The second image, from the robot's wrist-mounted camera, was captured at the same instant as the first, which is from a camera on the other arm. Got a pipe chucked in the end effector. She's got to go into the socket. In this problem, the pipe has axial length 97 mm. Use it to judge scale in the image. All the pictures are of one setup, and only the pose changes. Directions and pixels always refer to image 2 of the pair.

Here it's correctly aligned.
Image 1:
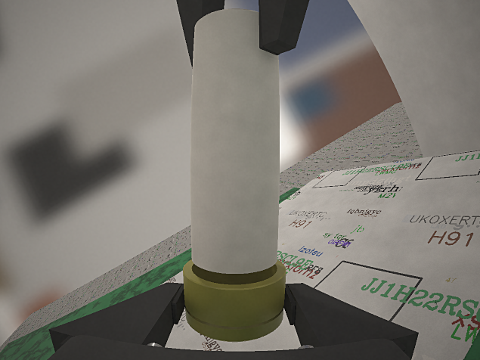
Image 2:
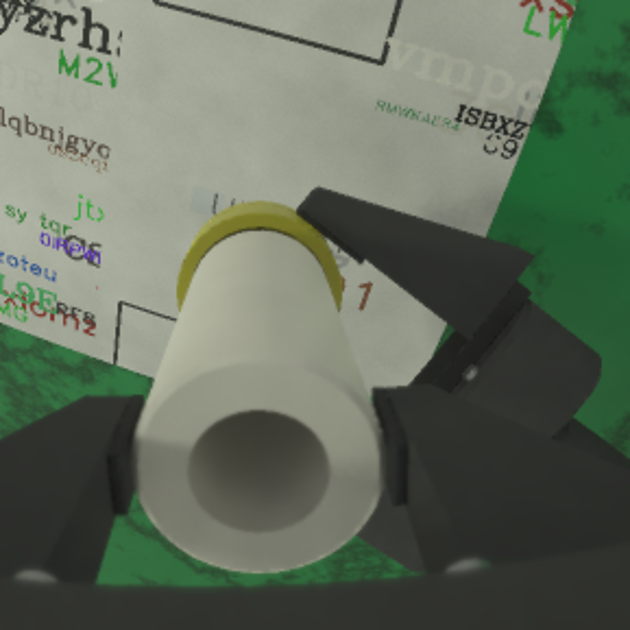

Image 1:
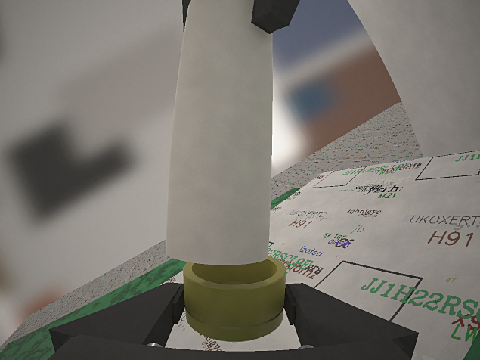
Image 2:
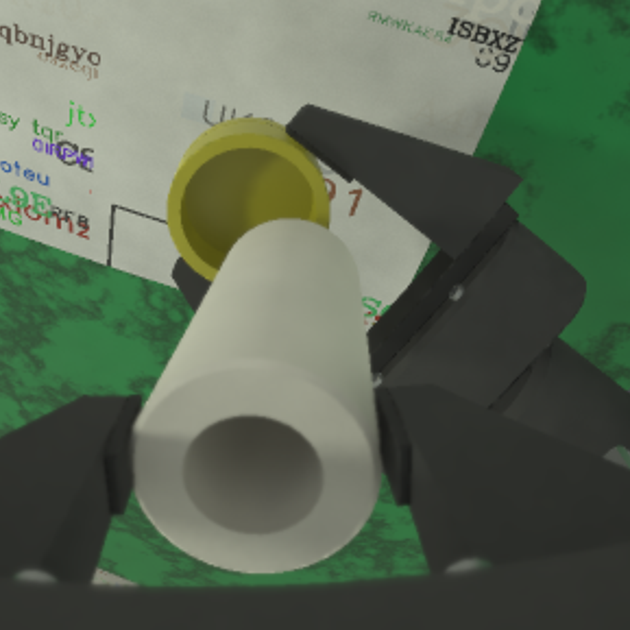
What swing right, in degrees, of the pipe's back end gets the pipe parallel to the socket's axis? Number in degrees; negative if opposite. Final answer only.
+5

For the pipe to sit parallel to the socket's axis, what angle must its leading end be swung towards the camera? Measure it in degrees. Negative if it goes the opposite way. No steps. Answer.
+7

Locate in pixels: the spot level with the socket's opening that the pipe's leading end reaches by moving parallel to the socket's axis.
(288,269)

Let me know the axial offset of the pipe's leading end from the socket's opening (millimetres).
11.8 mm
